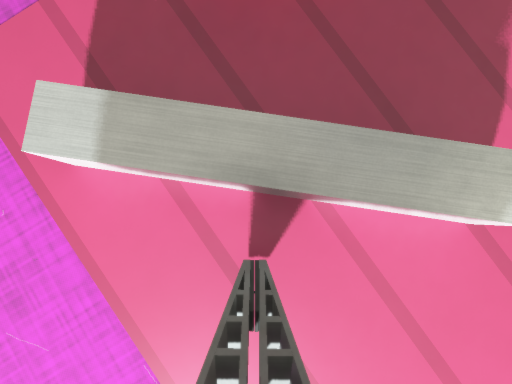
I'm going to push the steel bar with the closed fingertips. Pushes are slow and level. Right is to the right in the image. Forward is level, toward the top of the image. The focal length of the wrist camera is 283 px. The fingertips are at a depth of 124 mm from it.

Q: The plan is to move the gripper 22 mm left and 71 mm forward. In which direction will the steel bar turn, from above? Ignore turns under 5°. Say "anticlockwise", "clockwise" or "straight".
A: clockwise
